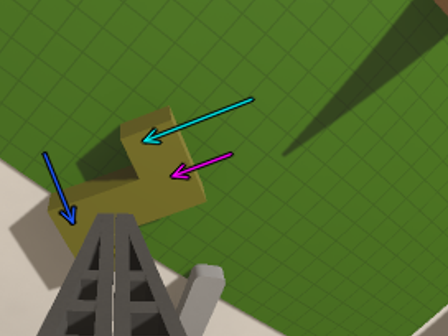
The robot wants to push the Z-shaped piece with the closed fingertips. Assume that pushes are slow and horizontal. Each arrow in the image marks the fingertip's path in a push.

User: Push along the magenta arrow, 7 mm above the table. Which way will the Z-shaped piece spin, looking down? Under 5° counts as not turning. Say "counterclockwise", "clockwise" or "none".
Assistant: none
